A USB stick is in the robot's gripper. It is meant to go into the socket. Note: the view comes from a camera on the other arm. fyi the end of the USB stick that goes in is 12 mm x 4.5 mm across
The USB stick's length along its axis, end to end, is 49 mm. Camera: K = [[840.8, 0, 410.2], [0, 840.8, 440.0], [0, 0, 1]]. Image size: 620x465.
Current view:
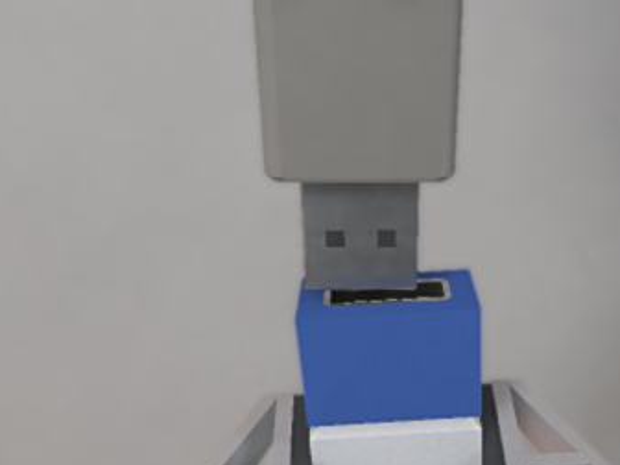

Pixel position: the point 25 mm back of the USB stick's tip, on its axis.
[358, 29]

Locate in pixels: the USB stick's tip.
[360, 283]

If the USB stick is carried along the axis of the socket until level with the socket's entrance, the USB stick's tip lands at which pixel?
[361, 294]

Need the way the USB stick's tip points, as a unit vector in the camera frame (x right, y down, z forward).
[-0.02, 0.85, 0.52]

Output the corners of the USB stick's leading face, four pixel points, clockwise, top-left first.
[305, 276], [413, 275], [417, 290], [304, 291]

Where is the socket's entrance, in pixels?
[386, 292]

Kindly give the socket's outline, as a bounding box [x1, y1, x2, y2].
[329, 281, 445, 304]

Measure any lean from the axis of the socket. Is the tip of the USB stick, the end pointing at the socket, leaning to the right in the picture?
No

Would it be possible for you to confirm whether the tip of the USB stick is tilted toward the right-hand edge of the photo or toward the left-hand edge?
It is tilted toward the left-hand edge.
